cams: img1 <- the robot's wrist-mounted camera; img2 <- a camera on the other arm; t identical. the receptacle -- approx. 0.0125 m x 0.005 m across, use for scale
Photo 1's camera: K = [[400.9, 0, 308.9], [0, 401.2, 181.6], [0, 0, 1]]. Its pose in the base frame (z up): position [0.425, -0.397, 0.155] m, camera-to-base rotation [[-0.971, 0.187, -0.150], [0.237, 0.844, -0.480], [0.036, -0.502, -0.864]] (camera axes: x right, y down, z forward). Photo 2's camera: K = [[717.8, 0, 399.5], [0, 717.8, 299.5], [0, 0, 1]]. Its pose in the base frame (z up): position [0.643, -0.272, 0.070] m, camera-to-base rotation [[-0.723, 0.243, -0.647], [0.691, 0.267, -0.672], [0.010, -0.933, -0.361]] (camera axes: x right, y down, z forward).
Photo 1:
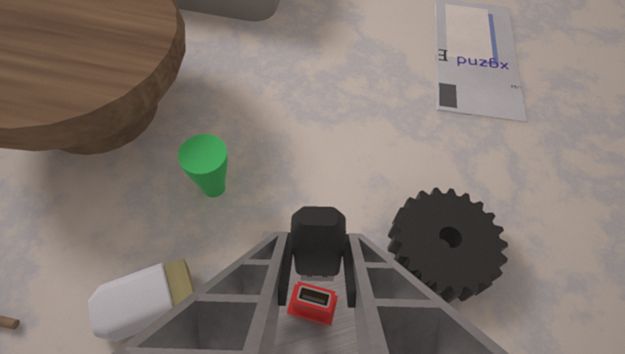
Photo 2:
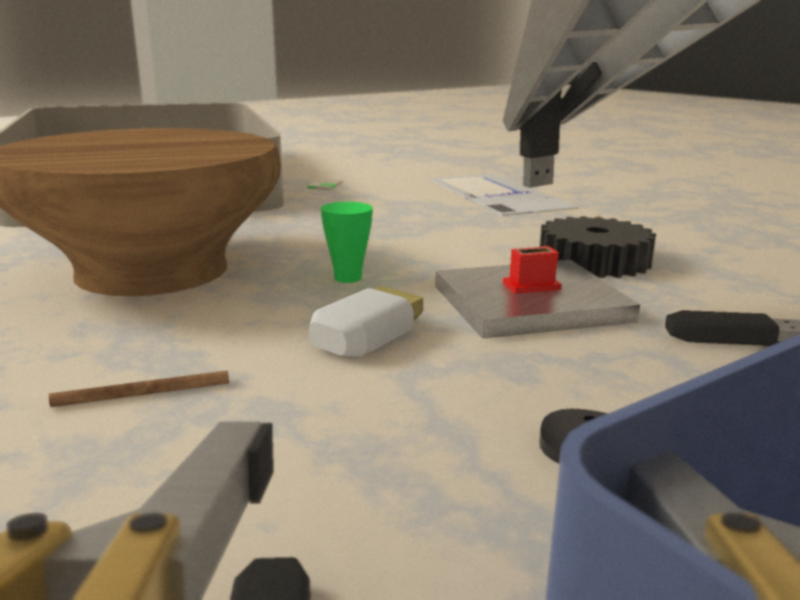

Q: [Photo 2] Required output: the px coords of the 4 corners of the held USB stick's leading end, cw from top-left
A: (522, 186), (546, 182), (553, 184), (529, 188)
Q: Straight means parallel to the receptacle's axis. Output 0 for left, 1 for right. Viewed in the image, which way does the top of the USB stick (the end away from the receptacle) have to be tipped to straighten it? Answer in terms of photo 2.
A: 1
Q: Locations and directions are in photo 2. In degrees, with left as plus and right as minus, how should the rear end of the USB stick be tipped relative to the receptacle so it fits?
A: -3°
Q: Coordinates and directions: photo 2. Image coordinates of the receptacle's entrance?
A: (534, 250)
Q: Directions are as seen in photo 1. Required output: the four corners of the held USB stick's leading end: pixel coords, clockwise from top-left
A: (301, 268), (333, 269), (333, 281), (300, 280)
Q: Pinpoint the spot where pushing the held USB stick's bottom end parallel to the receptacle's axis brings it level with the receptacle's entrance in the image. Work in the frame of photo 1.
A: (313, 294)
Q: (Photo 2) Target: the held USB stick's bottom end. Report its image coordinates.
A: (538, 185)
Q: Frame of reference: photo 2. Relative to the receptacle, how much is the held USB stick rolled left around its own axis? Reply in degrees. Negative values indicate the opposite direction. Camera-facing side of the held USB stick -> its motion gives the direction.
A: -13
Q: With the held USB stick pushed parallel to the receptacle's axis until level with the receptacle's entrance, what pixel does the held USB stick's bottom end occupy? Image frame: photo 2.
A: (533, 250)
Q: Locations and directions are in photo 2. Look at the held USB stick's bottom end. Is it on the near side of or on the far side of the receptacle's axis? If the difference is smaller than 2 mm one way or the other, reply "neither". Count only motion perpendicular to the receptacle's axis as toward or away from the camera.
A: neither
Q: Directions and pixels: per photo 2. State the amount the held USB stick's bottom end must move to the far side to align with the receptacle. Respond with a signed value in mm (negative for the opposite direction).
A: -0.6
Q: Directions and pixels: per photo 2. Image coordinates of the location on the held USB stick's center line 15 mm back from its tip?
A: (539, 147)
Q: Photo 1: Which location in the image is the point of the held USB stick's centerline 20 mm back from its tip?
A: (317, 255)
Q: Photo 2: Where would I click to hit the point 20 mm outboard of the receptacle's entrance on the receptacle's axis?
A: (538, 203)
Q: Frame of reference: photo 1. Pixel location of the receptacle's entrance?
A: (314, 296)
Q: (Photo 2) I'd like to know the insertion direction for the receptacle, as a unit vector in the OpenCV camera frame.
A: [-0.01, 0.93, 0.36]
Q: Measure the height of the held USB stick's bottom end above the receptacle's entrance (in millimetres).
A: 27.1 mm
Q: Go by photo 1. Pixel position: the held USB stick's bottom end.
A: (317, 275)
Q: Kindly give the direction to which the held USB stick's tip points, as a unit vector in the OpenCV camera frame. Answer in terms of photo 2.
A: [0.04, 0.93, 0.37]
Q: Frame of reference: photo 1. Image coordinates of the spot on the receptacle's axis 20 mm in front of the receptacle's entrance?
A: (316, 283)
